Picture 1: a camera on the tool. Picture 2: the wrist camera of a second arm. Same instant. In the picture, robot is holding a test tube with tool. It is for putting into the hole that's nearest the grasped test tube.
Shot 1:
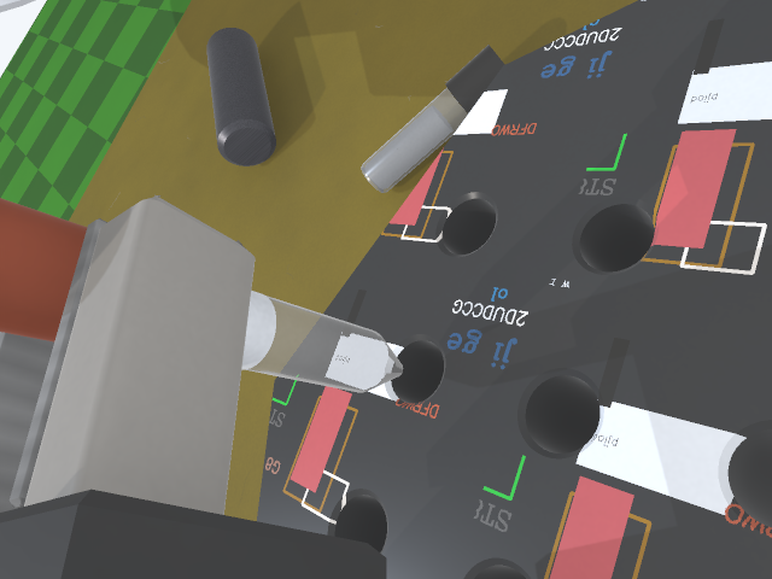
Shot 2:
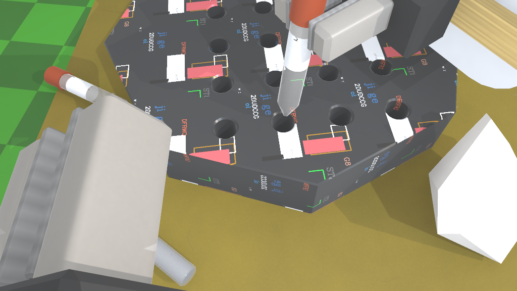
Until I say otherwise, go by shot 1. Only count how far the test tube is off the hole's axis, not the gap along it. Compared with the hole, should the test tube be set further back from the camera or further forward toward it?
Further back

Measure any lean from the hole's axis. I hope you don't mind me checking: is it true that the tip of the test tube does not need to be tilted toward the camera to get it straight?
No

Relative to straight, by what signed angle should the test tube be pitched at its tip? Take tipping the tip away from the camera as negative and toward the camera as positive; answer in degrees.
+4°

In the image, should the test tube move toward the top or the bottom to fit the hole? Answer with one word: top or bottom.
top

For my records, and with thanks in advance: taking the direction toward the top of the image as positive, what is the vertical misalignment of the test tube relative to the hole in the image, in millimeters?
-1.1 mm

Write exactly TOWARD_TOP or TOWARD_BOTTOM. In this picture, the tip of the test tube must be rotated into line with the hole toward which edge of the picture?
TOWARD_BOTTOM

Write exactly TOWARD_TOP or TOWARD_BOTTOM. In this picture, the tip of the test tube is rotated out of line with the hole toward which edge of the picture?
TOWARD_TOP

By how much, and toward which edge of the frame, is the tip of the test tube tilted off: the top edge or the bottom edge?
6° toward the top edge
